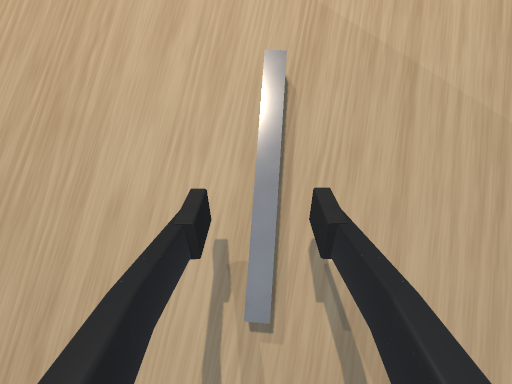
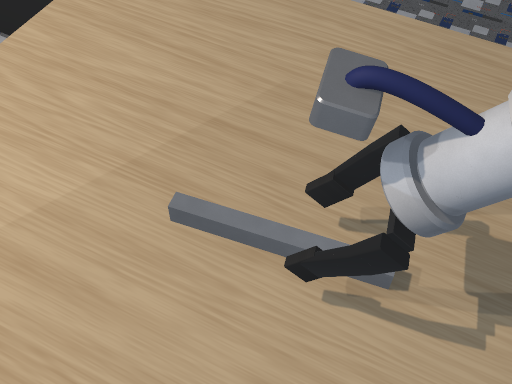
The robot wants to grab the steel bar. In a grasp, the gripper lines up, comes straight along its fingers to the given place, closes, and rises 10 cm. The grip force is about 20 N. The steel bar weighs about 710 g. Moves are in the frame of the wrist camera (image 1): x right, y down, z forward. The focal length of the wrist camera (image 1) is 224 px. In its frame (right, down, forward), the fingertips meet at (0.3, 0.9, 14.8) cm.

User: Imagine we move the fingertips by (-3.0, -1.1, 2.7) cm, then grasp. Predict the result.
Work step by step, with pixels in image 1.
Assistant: Open fingertips: (178, 189) and (264, 188)
Their height above the table: 1.8 cm
Way in: a finger hits the steel bar at (276, 214).
Answer: A finger hits the steel bar on the way in.
